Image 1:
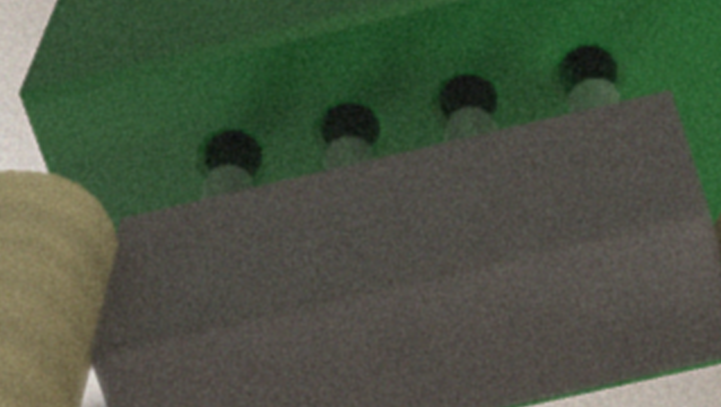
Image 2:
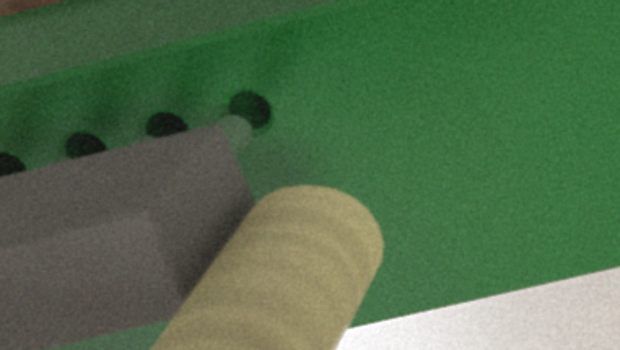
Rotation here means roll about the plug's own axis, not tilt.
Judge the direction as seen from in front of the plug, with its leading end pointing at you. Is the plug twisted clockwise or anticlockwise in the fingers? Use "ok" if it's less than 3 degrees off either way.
Clockwise
